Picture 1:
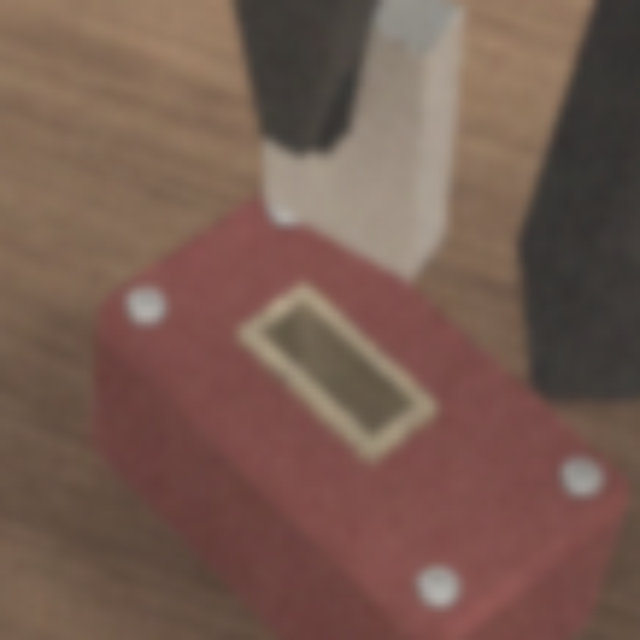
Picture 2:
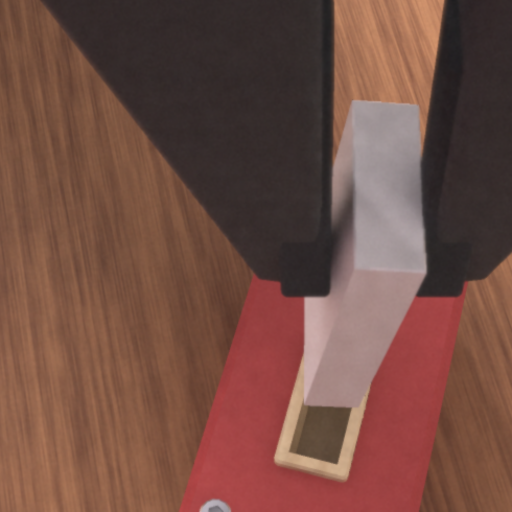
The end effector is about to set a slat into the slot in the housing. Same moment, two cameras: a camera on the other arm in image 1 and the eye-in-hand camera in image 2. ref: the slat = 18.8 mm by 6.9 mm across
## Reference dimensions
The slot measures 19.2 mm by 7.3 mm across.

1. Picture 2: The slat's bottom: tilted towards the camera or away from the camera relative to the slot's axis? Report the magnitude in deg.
1 deg away

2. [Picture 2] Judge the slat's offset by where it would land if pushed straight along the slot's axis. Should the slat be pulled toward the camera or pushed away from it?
pushed

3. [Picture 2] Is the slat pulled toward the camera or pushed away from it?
pulled

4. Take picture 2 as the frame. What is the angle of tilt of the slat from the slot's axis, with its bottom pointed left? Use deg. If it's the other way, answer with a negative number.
6

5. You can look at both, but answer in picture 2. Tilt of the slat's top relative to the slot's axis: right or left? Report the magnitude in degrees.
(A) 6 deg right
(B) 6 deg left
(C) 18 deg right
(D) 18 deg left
A

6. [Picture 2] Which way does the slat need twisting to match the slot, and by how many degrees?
Clockwise, 14°

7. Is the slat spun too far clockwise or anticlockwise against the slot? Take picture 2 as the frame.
anticlockwise
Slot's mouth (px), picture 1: [337, 367]
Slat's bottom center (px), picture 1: [353, 219]
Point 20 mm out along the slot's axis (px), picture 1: [354, 265]
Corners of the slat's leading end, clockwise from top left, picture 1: [298, 158], [443, 237], [409, 281], [264, 201]
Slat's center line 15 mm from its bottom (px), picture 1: [356, 140]
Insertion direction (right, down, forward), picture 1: [0.00, 0.60, 0.80]
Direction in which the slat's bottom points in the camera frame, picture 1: [0.07, 0.55, 0.83]
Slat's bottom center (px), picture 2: [330, 336]
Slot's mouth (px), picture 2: [329, 397]
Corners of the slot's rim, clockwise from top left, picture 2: [321, 334], [367, 345], [337, 464], [288, 452]
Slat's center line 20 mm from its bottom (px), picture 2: [355, 271]
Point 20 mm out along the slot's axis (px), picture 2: [335, 345]
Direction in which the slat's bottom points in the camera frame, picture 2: [-0.13, 0.45, 0.89]
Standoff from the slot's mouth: 26.4 mm
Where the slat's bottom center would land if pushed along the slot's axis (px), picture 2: [323, 406]
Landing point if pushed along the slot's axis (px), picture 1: [331, 356]
